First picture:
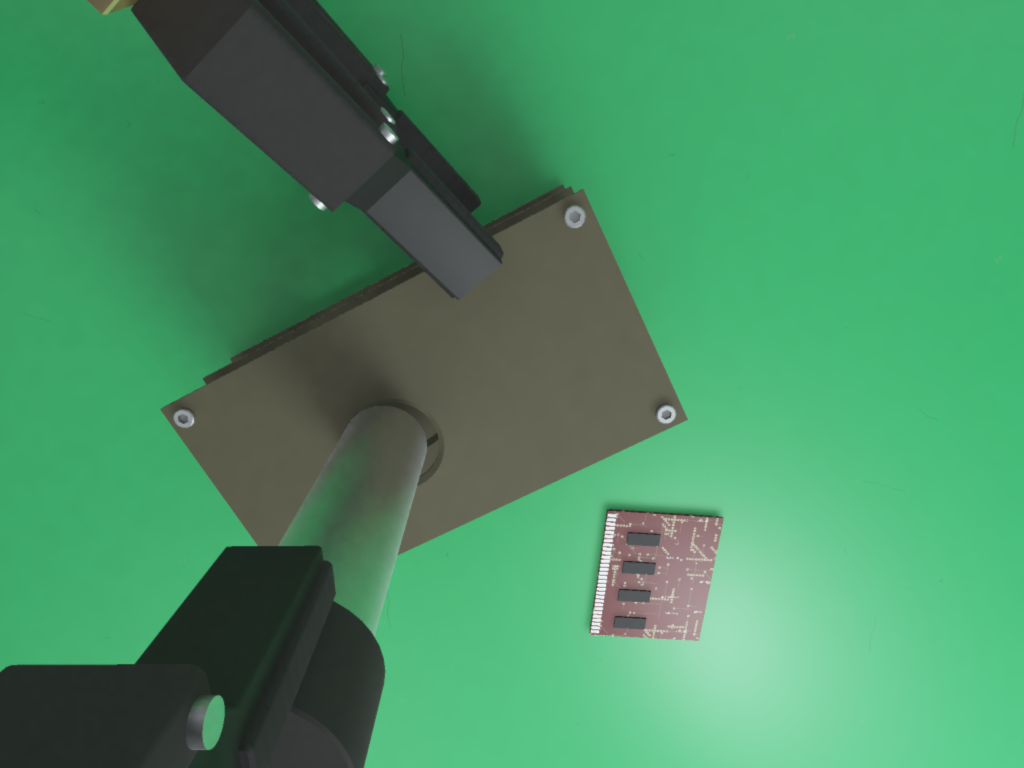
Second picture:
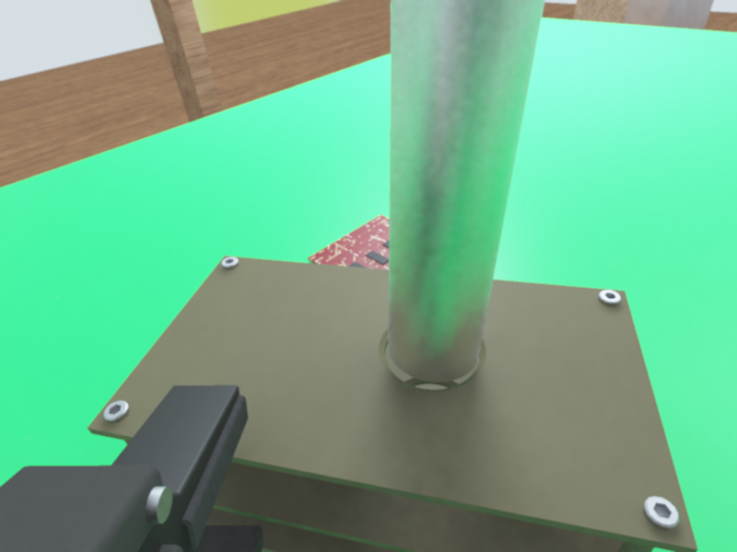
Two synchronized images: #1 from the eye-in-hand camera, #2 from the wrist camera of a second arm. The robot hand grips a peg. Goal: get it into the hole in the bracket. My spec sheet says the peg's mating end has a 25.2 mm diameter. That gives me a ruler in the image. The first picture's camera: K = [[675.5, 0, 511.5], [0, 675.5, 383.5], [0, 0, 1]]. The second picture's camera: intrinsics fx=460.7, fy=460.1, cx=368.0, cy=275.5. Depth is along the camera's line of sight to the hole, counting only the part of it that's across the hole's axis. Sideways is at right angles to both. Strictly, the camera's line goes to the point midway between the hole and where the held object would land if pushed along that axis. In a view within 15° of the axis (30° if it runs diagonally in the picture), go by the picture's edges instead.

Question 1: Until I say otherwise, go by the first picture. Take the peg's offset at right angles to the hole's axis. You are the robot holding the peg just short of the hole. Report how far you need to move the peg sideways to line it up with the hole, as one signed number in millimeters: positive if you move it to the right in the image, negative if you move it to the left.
+2.7 mm
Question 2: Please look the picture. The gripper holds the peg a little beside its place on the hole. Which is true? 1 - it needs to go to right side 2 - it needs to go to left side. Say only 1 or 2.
1
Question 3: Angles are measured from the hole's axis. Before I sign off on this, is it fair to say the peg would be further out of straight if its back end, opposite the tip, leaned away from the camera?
Yes
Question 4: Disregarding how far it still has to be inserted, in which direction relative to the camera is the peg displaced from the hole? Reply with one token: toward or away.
toward
